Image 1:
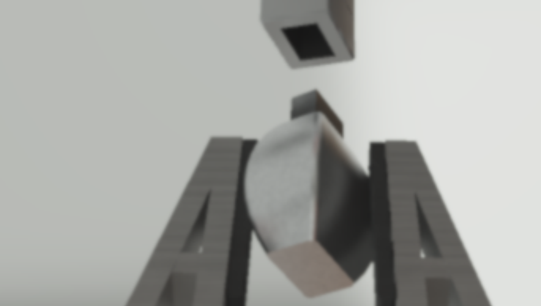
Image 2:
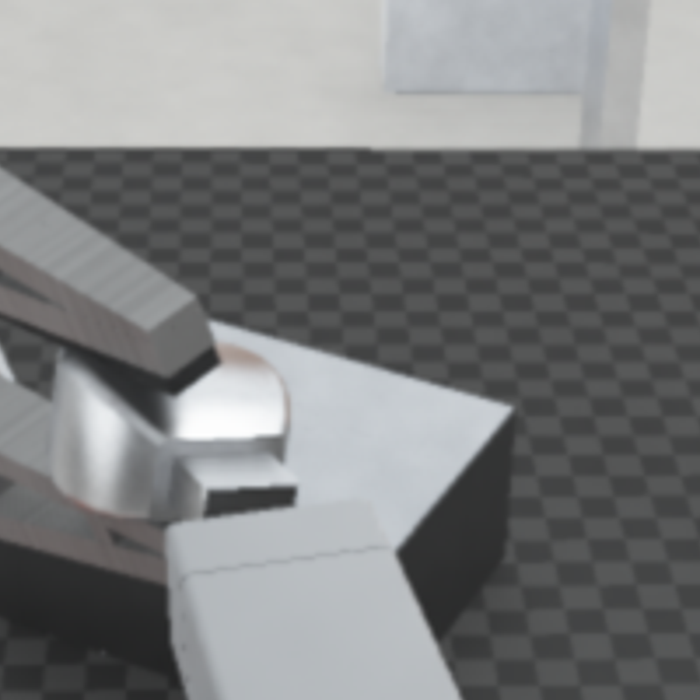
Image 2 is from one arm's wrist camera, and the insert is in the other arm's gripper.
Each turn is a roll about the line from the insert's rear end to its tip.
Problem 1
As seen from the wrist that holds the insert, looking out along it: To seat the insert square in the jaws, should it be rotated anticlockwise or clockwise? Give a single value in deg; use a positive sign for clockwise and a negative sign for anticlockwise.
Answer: 30

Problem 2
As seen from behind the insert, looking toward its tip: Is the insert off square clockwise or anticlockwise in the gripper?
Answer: anticlockwise
